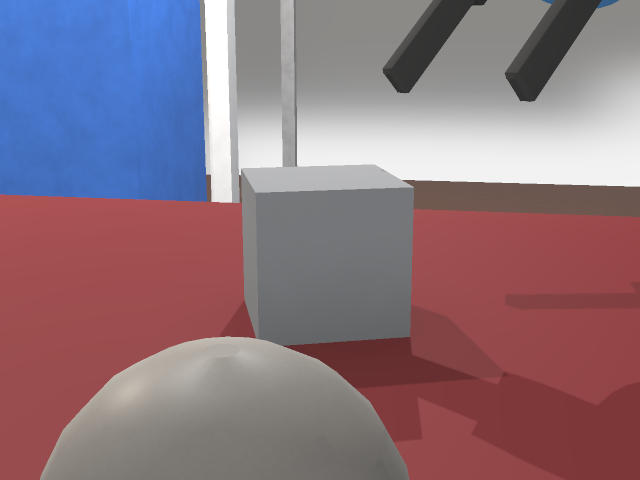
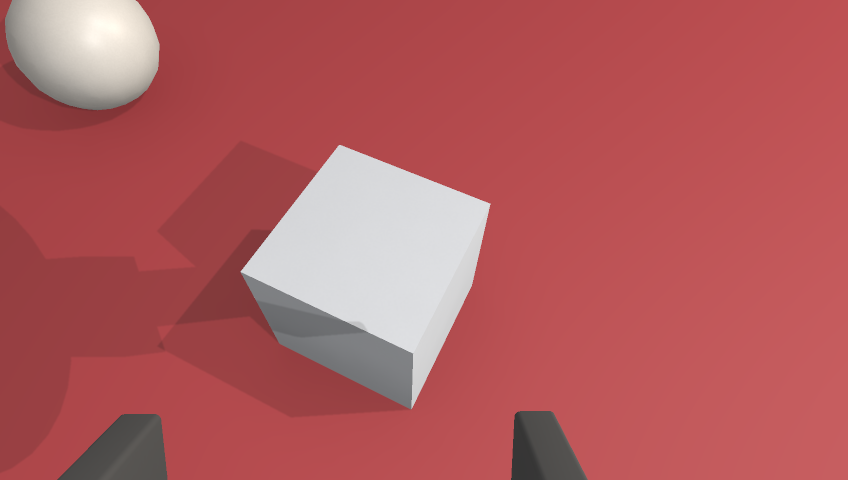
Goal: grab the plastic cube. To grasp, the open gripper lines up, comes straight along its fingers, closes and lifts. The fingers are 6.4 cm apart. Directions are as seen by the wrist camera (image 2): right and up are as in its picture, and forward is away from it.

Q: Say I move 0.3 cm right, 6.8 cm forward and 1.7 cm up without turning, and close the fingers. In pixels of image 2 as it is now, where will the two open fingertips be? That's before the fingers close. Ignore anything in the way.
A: (283, 309) and (484, 309)

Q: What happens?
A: A finger hits the plastic cube on the way in.

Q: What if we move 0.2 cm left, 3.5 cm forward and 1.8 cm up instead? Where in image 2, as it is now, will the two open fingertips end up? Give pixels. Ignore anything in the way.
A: (226, 322) and (478, 321)

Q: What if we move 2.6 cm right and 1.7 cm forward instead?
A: (326, 416) and (616, 414)
